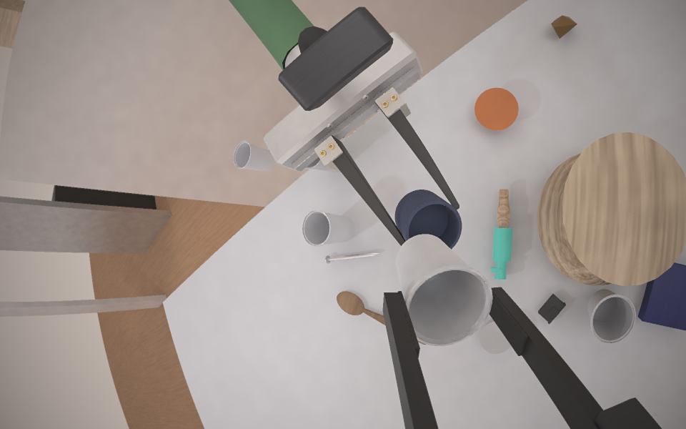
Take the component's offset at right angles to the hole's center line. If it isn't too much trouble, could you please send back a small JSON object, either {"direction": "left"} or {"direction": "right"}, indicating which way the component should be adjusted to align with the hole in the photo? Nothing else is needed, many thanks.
{"direction": "right"}
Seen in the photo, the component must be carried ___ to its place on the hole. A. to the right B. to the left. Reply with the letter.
A
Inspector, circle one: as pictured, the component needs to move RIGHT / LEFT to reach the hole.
Right
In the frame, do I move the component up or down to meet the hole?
up
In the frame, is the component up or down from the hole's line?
It's down from the line in the frame.
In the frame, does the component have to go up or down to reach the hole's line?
It has to go up in the frame.
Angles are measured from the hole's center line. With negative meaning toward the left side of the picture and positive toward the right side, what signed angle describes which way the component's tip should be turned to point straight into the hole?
-2°
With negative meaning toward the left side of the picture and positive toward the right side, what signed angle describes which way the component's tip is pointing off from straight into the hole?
+2°
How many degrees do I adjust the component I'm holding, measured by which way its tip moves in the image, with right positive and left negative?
-2°
